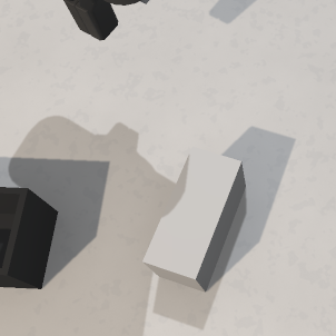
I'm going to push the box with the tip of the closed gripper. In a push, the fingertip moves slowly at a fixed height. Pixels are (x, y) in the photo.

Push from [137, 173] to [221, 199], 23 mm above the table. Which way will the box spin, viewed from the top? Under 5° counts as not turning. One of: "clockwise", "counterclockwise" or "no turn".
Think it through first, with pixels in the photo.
In the photo, it goes mostly right.
The center of mass is at [199, 220].
The push's line passes above the center of mass.
Pushing right, above the center of mass, turns it clockwise.
Answer: clockwise
